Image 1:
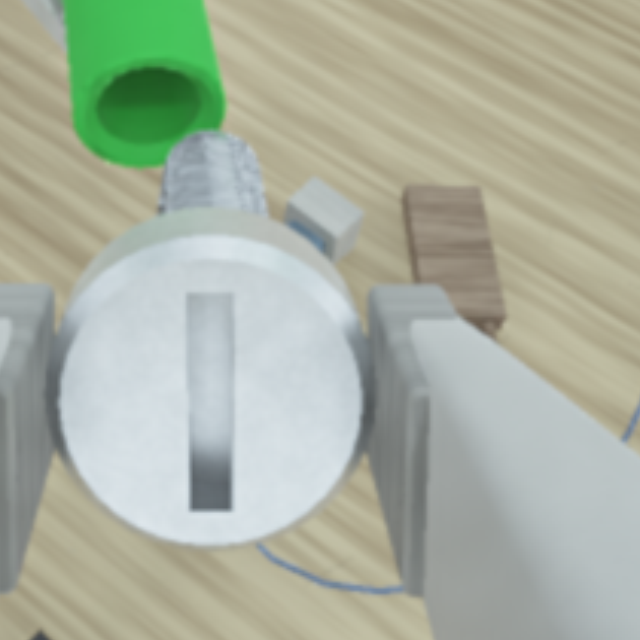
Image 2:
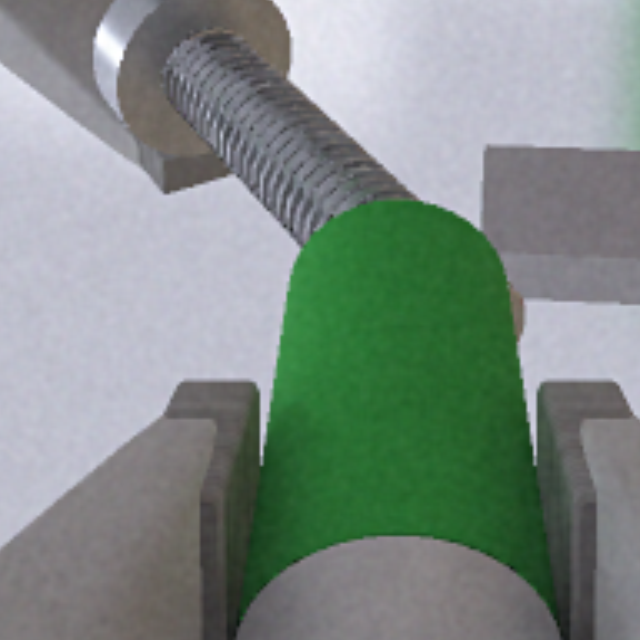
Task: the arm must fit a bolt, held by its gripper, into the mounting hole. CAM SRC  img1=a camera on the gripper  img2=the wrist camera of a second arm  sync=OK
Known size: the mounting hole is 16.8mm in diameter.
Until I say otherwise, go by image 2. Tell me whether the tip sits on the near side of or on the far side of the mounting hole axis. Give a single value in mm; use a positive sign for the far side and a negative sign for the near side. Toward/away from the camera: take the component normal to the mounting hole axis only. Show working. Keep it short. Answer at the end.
Image 2: tip at [475, 341], mounting hole at [398, 297]
Image 1: tip at [211, 176], mounting hole at [150, 115]
Let g be the gap along the axis, d the offset away from image 2's camera, and s the offset to the right in image 2
s ≈ 8.6 mm
In image 2 it looks -5.2 mm out along the axis: 0.51 g - 0.86 d + 0.05 s = -5.2
In image 1 it looks 11.2 mm out along the axis: 0.69 g + 0.12 d + 0.72 s = 11.2
Solving: g = 5.5 mm, d = 9.8 mm
Answer: +9.8
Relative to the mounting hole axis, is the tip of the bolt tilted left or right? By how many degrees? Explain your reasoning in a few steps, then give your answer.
Tip at [475, 341]
50 mm back along its center line: [279, 143]
If it were straight, that would be at [458, 163]
The difference has a component of 174.3 px left
At about 6.69 px/mm, that's 174.3 / 6.69 = 26.1 mm
Its back end leans asin(26.1 / 50) = 31° that way, so its tip points right
Answer: 31° right
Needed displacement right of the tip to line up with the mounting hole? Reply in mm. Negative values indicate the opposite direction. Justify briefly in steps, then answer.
Tip at [475, 341], mounting hole at [398, 297]
Gap along the axis ≈ 5.6 mm
Pushed straight in, it lands at [478, 368]
Its miss has a component of 76.2 px right
Scale that way ≈ 8.85 px/mm
Offset = 76.2 / 8.85 = 8.6 mm
Answer: -8.6
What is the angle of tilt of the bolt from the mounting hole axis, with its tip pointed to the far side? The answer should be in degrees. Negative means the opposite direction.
+11
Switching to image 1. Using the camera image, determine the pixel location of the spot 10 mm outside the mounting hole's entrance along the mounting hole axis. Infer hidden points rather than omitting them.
[157, 159]
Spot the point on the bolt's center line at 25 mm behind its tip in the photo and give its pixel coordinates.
[211, 219]
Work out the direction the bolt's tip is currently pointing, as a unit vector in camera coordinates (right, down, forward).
[0.01, -0.14, 0.99]
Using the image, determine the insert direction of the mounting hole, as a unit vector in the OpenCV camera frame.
[-0.14, -0.64, 0.75]
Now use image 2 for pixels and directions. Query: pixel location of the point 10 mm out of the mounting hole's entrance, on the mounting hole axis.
[398, 253]
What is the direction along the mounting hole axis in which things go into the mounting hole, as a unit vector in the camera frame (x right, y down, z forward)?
[0.00, 0.39, -0.92]
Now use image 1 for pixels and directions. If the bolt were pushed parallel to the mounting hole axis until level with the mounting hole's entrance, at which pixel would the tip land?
[206, 152]
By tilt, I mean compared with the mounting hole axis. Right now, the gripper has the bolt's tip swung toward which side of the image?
Right
